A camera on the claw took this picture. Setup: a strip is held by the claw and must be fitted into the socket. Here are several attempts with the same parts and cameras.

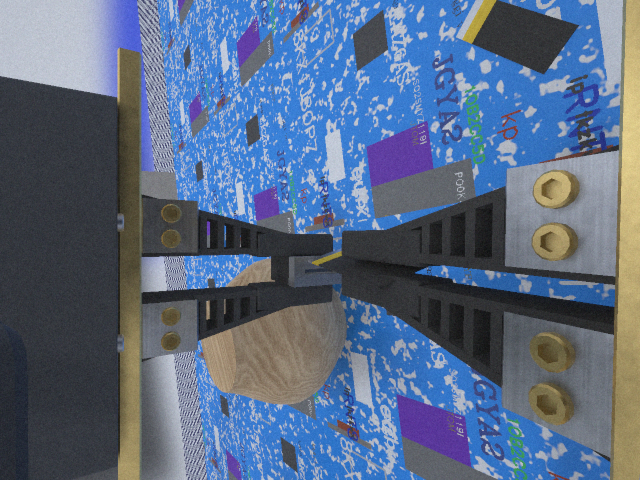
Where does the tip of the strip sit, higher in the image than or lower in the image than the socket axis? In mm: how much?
Higher, 7 mm
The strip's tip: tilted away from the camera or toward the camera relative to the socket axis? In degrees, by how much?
Away, 5°
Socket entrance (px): (327, 270)
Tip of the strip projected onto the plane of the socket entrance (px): (327, 253)
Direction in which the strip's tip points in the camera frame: [-0.40, -0.08, 0.91]

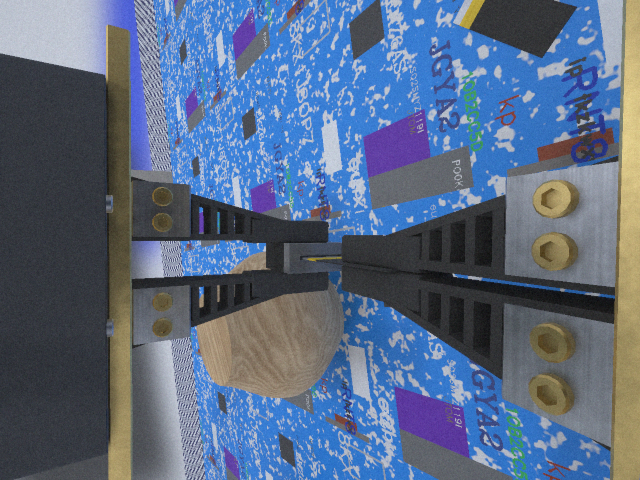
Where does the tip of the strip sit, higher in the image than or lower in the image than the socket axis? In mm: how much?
0 mm
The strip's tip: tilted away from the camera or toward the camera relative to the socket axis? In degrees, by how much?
0°
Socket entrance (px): (322, 257)
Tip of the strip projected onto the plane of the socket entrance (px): (322, 257)
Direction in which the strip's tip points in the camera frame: [-0.50, -0.02, 0.87]

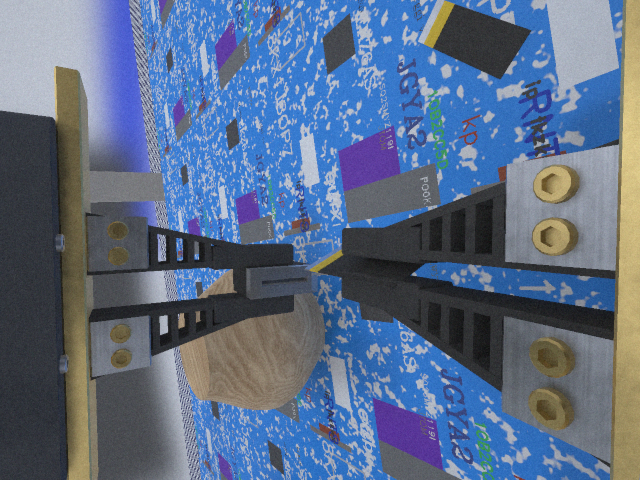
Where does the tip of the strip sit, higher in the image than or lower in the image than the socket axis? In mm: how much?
Higher, 12 mm
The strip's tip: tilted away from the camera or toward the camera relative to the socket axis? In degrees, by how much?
0°
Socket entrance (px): (285, 281)
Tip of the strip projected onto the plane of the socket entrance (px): (312, 256)
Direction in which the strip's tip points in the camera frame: [-0.50, -0.02, 0.87]

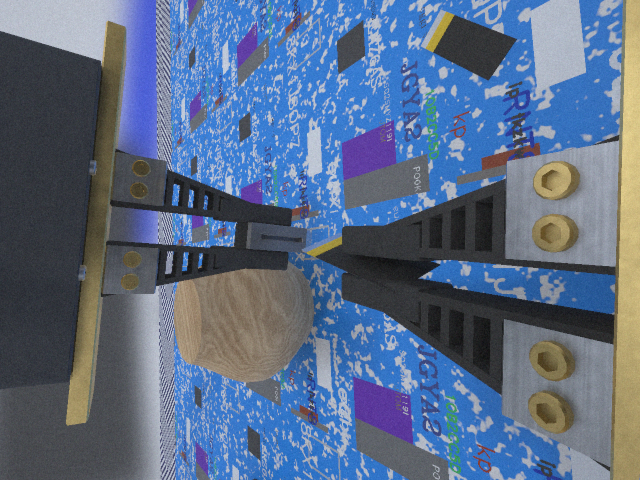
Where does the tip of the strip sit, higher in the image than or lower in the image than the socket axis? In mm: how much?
0 mm
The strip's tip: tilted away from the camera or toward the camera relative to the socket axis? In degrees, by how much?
Toward, 3°
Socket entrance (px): (282, 238)
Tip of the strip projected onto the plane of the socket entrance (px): (295, 240)
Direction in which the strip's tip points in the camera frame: [-0.53, -0.20, 0.82]

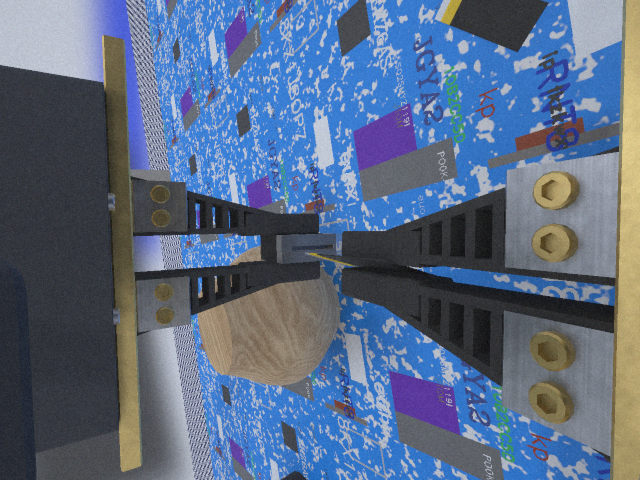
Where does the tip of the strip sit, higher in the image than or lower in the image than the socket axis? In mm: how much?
Lower, 4 mm
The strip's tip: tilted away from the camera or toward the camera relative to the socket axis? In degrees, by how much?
Away, 2°
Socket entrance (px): (313, 247)
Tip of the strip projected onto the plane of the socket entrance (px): (314, 257)
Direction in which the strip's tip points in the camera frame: [-0.46, 0.00, 0.89]

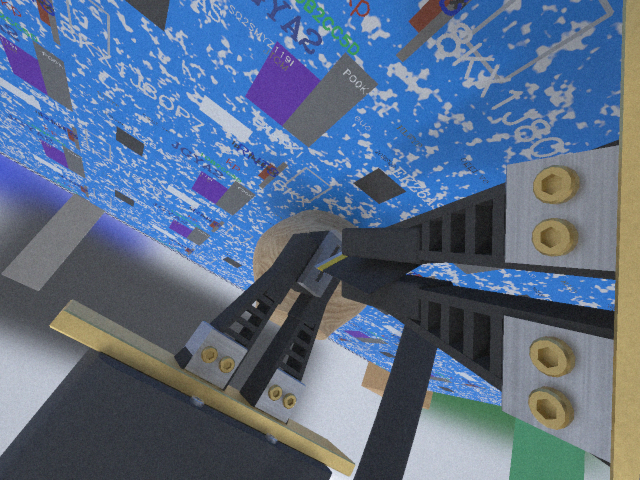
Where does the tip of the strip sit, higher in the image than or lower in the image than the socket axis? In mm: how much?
Higher, 3 mm
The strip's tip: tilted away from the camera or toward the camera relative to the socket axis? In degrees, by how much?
Away, 14°
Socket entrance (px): (328, 263)
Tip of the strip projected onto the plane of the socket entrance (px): (315, 255)
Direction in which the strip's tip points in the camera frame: [-0.30, -0.07, 0.95]

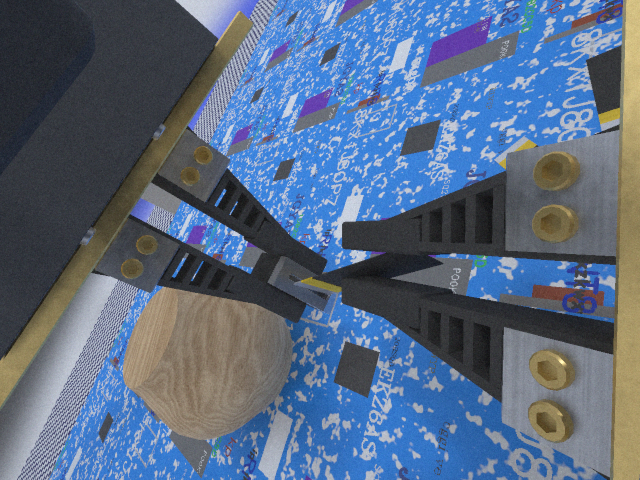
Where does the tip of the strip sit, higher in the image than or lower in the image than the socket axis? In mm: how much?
0 mm
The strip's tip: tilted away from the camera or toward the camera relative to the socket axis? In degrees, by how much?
Toward, 5°
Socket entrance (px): (309, 287)
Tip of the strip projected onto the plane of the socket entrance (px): (309, 287)
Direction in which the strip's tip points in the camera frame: [-0.67, 0.29, 0.68]

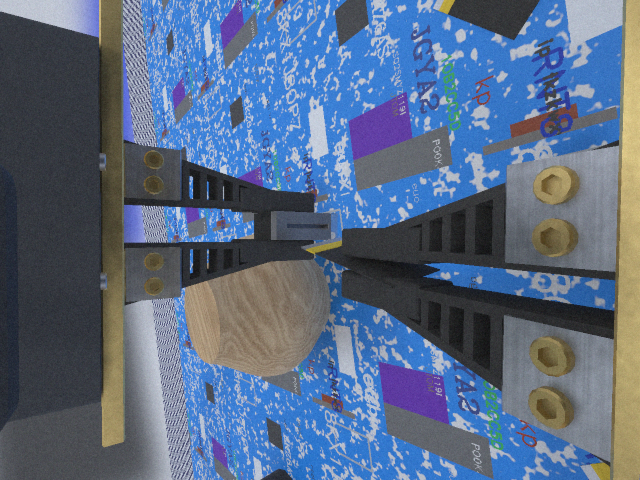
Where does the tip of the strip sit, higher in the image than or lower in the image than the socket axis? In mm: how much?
Lower, 6 mm
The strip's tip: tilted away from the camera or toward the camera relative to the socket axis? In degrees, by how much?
0°
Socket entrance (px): (308, 226)
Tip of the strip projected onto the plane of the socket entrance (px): (310, 241)
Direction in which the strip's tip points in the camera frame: [-0.52, -0.19, 0.83]
